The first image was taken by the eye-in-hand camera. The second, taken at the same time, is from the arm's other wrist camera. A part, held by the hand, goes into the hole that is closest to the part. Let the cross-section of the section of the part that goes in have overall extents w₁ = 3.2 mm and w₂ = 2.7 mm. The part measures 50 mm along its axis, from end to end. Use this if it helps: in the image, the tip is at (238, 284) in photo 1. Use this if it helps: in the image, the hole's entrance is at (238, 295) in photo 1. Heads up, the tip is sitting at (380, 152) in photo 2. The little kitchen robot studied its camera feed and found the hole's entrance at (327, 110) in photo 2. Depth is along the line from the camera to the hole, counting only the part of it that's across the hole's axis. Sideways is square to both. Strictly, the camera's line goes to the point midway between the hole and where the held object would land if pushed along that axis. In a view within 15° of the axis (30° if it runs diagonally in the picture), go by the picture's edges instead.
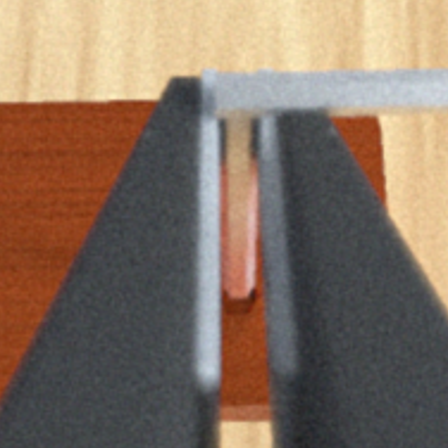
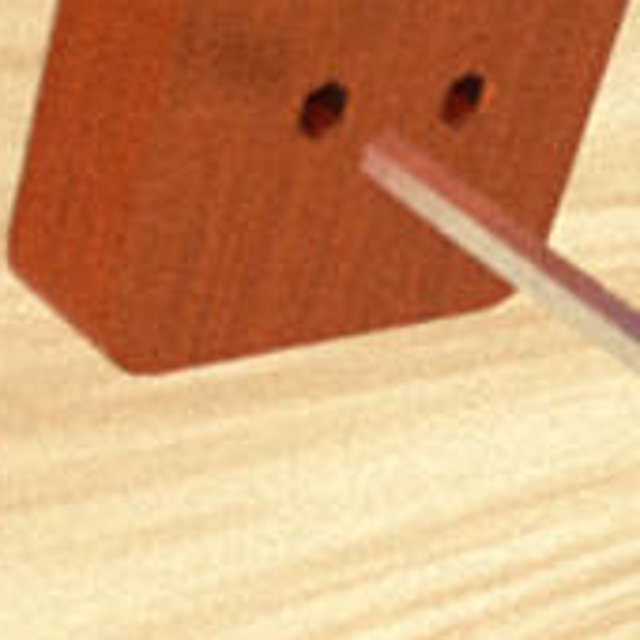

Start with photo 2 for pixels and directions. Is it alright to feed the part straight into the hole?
Yes. It's lined up and straight, so guide it straight in.
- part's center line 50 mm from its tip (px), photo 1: (238, 86)
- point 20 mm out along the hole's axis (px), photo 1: (238, 238)
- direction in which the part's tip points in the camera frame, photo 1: [0.01, 0.46, 0.89]
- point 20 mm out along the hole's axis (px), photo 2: (570, 291)
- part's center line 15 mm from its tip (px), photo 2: (567, 290)
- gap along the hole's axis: 4.9 mm
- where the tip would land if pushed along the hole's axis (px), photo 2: (324, 110)
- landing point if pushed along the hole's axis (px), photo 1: (238, 297)

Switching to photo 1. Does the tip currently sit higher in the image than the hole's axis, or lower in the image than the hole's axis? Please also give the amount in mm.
lower, 0.2 mm

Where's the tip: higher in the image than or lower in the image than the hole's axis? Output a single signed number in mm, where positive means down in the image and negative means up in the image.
+0.2
